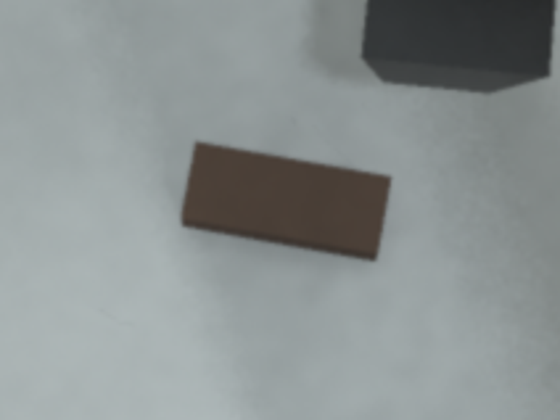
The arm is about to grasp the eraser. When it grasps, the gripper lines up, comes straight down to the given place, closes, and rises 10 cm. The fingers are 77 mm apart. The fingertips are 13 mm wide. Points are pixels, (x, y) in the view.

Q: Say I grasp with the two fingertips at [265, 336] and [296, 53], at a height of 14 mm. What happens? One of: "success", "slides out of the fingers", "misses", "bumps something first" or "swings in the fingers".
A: misses
